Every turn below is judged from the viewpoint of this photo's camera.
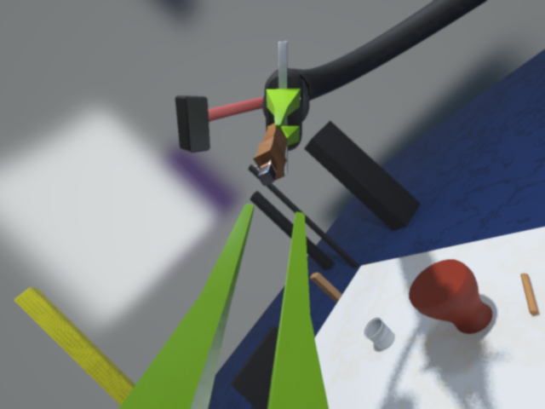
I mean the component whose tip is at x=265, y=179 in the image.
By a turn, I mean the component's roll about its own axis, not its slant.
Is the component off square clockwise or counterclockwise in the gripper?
Counterclockwise
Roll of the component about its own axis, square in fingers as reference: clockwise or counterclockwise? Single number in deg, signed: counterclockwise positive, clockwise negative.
27
